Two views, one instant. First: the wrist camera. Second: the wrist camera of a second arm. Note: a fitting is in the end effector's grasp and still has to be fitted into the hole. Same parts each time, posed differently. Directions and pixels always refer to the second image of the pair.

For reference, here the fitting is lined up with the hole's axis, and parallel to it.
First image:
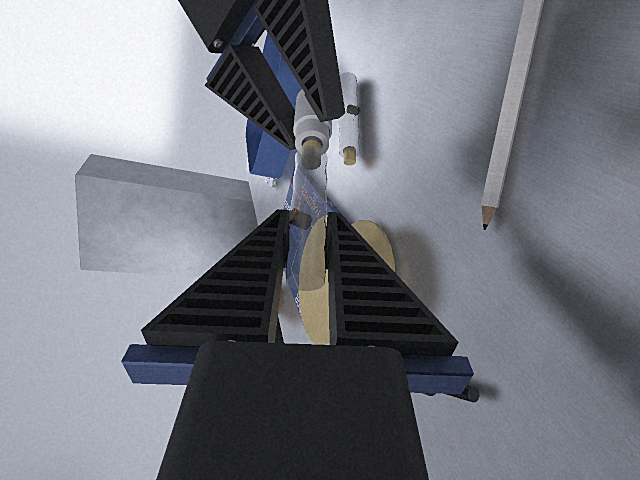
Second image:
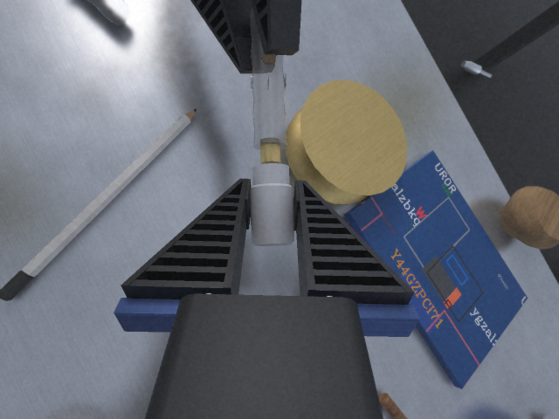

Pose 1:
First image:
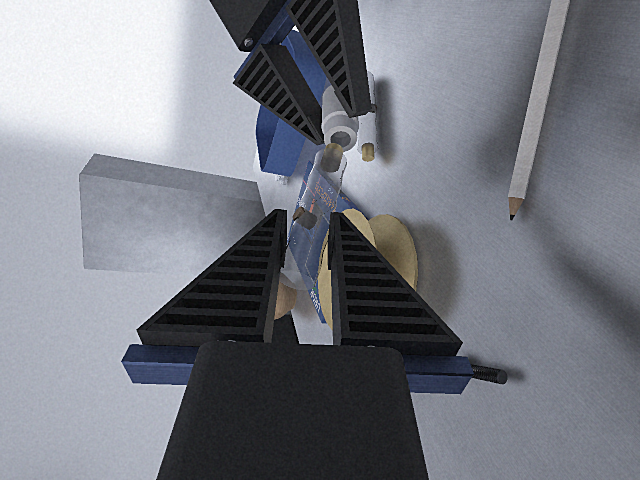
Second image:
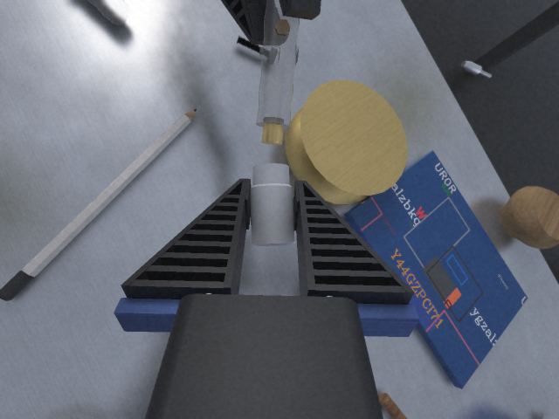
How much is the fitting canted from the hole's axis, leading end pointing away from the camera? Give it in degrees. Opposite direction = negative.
9
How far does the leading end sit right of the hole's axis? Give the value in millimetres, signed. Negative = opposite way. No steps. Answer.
0.8
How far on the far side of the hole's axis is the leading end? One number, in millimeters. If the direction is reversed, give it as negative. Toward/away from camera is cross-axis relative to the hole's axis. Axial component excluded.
-3.9
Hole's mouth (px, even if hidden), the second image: (270, 167)
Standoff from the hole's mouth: 10.4 mm

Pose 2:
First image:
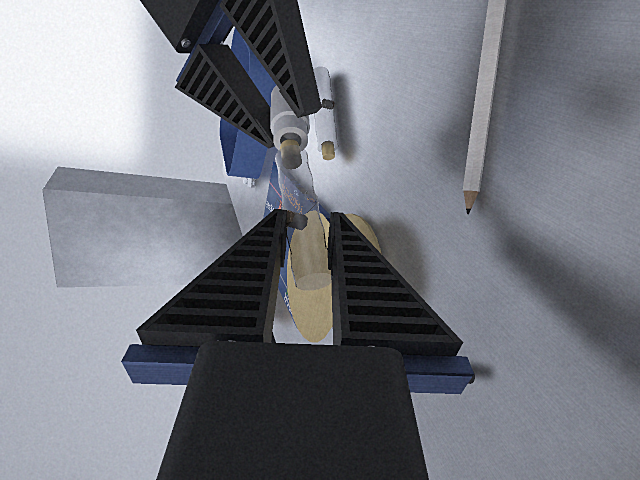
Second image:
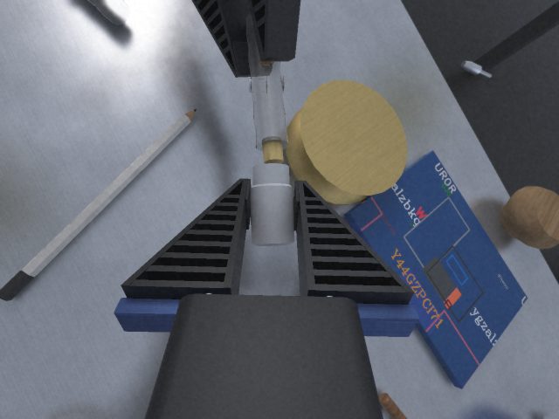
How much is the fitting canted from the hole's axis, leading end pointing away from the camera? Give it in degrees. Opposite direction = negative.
-5
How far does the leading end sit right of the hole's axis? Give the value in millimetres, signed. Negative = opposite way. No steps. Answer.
1.5
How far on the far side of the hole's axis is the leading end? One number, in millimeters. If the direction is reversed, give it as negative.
0.2
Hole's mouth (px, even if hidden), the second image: (270, 167)
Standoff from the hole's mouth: 2.5 mm

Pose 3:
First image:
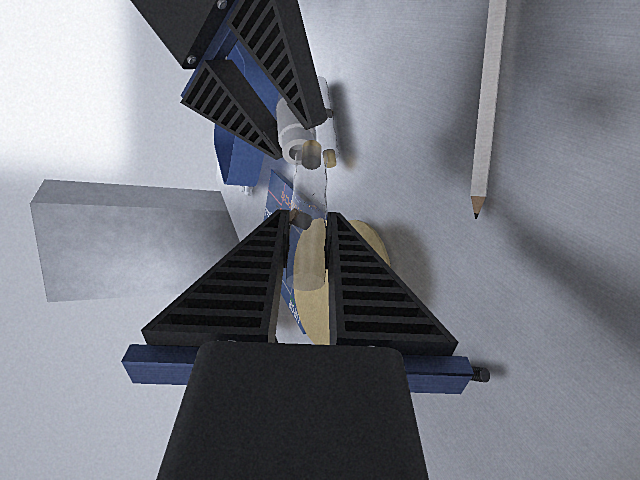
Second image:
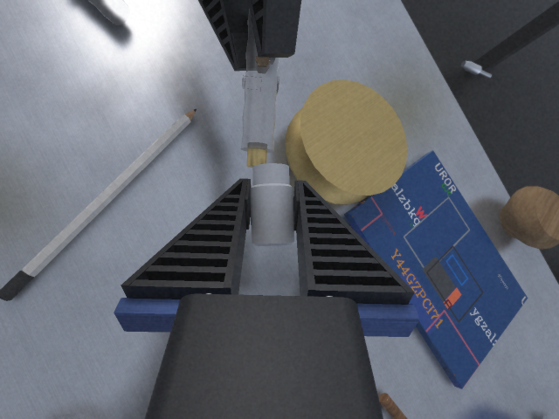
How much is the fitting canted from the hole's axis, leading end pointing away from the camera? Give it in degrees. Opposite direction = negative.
6
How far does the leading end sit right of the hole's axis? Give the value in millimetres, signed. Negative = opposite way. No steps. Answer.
-7.0
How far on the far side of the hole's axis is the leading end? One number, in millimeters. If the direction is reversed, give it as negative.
2.7
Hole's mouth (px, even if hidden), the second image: (270, 167)
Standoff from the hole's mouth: 0.8 mm

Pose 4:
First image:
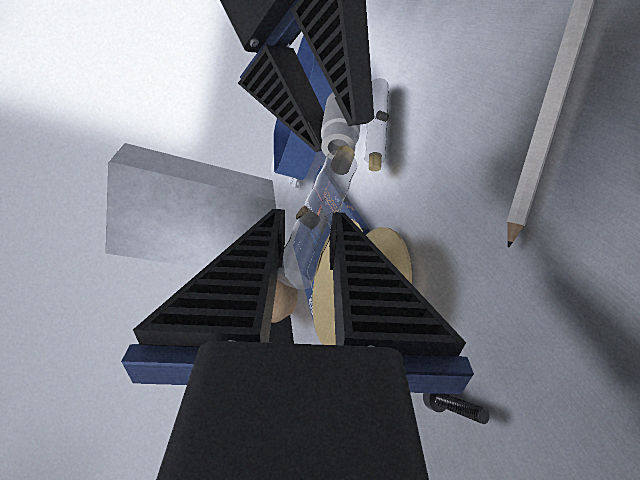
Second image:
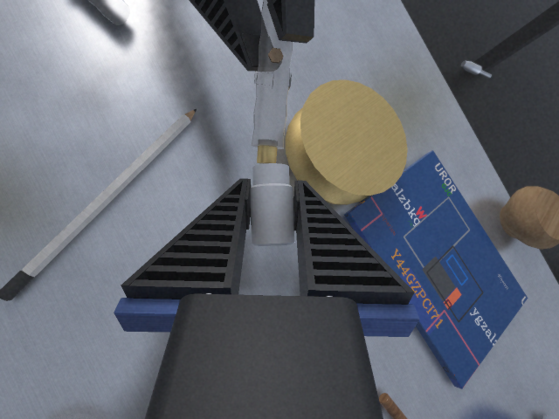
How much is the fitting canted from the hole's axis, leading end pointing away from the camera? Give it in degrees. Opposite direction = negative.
9
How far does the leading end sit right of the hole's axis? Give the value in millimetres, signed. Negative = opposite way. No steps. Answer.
-2.2
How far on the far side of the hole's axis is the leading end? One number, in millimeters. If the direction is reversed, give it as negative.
3.6
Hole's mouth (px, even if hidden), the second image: (270, 167)
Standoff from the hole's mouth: 2.6 mm
